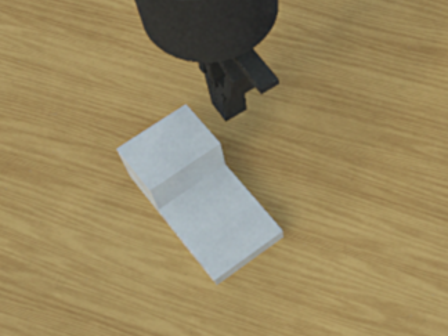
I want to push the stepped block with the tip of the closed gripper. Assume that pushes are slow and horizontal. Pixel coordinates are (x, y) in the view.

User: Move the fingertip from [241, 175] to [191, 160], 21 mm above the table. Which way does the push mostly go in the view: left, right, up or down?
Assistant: left

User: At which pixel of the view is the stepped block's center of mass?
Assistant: [187, 179]

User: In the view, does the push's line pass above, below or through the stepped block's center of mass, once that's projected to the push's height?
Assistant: Above it

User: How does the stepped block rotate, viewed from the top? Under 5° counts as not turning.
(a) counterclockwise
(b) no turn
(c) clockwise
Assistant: a
